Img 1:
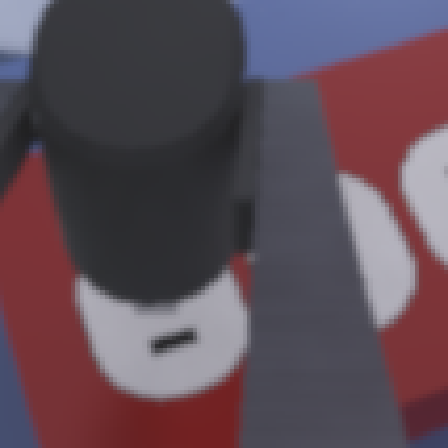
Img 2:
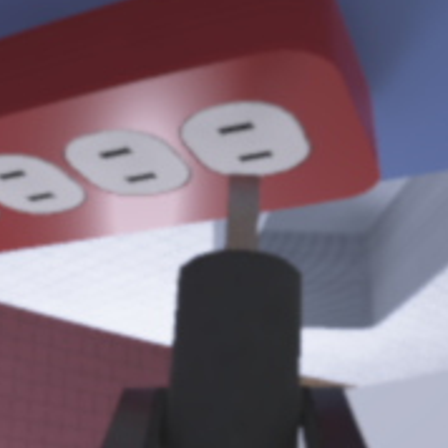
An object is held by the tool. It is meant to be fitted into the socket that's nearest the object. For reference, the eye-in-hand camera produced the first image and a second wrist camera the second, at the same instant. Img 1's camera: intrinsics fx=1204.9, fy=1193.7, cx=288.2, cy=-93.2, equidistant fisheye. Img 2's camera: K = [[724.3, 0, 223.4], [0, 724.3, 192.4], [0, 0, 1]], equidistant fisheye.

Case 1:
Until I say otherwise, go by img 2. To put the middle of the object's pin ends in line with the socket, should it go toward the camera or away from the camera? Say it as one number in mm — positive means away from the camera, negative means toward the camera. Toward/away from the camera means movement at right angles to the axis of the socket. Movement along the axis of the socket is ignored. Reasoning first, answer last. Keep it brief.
Img 2: tip at (244, 188), socket at (246, 142)
Img 1: tip at (158, 273), socket at (161, 307)
Let g be the gap along the axis, d the offset away from img 2's camera, and s the offset to the right in img 2
s ≈ -0.6 mm
In img 2 it looks 9.5 mm out along the axis: 0.87 g + 0.5 d = 9.5
In img 1 it looks 5.1 mm out along the axis: 0.42 g + 0.88 d + 0.21 s = 5.1
Solving: g = 10.3 mm, d = 1.0 mm
Final answer: -1.0
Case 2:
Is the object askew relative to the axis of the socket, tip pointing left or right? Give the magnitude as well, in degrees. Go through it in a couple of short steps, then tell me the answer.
Tip at (244, 188)
50 mm back along its center line: (232, 430)
If it were straight, that would be at (248, 431)
The difference has a component of 15.6 px left
At about 5.43 px/mm, that's 15.6 / 5.43 = 2.9 mm
Its back end leans asin(2.9 / 50) = 3° that way, so its tip points right
Final answer: right, 3°
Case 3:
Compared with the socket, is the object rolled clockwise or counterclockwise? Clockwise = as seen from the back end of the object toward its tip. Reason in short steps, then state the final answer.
Across its tip, its midline runs from (229, 188) to (259, 189)
Matched to the socket, that would run from (229, 190) to (258, 186)
So it's rolled about 20° clockwise
Final answer: clockwise
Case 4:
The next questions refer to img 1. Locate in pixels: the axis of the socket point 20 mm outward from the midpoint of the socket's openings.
(147, 251)
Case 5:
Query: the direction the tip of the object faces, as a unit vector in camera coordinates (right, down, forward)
[-0.05, 0.68, 0.74]
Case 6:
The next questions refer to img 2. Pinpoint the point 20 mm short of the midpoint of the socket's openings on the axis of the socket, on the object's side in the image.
(247, 228)
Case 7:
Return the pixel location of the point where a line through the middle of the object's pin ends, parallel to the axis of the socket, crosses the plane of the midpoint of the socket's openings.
(243, 145)
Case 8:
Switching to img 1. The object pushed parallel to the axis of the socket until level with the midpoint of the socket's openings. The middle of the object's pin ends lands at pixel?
(165, 301)
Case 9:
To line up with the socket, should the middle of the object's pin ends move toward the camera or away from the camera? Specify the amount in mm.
toward, 0.8 mm
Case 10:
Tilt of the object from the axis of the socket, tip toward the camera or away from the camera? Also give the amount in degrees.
away, 2°
